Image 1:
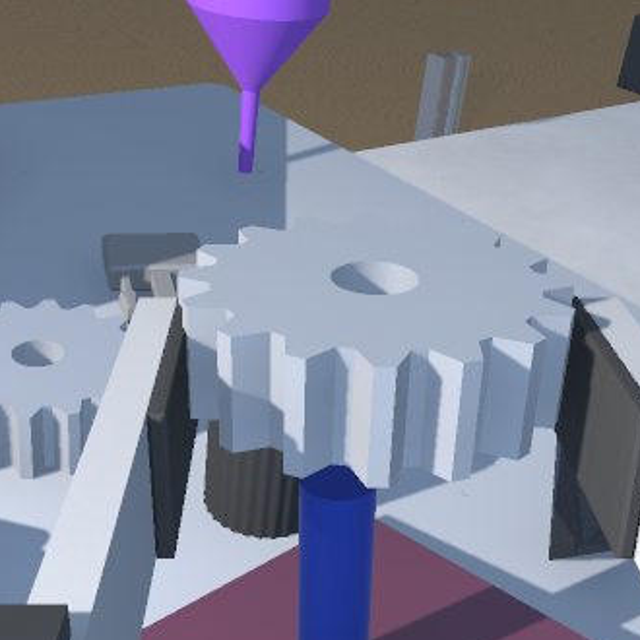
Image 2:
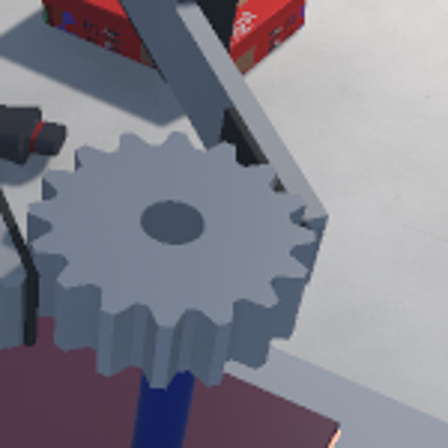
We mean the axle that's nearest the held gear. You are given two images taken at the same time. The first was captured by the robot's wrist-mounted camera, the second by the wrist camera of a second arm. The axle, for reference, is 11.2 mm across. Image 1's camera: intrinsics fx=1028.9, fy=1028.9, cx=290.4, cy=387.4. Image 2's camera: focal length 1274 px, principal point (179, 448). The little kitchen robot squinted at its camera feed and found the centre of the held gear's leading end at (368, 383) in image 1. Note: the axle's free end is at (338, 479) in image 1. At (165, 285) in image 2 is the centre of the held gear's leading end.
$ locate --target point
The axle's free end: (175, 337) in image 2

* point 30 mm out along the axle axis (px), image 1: (343, 282)
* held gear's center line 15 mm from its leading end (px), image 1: (374, 281)
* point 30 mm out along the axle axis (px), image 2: (193, 224)
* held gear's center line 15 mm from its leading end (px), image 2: (172, 224)
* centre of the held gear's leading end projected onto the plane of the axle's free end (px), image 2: (156, 340)
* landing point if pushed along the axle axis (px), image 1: (364, 479)
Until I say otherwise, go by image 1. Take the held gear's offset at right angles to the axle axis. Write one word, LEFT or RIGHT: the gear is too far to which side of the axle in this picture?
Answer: RIGHT
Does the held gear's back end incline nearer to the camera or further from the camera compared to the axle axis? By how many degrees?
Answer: nearer, 1°
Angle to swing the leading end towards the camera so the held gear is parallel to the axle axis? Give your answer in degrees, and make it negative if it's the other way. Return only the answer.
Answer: +1
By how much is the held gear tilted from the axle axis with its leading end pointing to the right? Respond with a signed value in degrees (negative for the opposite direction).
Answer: -1
